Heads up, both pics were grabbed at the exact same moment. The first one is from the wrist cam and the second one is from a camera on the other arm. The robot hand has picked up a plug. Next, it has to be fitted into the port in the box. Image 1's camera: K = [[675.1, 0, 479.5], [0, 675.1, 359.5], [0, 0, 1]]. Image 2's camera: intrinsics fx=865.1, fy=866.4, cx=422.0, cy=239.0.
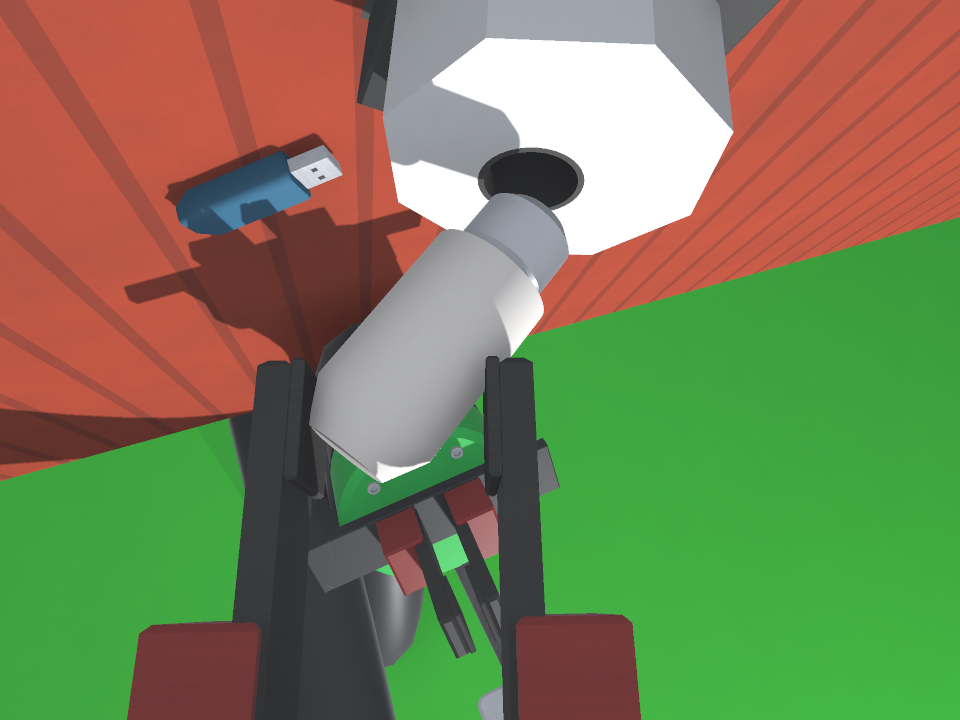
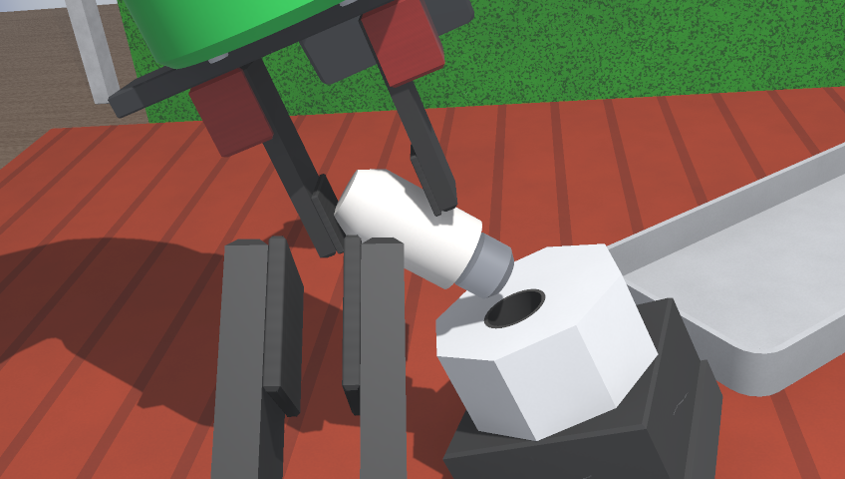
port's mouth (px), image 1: (530, 182)
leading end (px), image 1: (536, 220)
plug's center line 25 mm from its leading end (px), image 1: (450, 325)
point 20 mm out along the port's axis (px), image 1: (528, 278)
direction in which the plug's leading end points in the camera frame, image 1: [0.59, -0.75, 0.28]
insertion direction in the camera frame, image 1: [0.05, -0.93, 0.37]
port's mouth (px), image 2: (514, 308)
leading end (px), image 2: (503, 276)
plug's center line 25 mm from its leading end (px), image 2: (428, 236)
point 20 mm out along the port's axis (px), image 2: (485, 251)
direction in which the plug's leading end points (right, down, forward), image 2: [0.87, 0.46, 0.19]
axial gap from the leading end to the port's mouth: 0.96 cm
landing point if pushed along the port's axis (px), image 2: (516, 303)
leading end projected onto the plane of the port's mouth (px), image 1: (537, 175)
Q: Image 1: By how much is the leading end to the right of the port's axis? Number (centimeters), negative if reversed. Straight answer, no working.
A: 0.12
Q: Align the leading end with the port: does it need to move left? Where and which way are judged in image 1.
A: yes
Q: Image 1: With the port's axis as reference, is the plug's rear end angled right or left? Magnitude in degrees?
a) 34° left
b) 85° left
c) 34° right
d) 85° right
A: a
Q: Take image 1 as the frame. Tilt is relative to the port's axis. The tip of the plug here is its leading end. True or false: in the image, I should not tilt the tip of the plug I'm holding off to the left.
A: False
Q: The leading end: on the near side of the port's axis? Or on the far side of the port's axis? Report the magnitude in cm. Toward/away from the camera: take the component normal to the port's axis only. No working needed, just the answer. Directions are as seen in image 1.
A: 0.22 cm to the near side
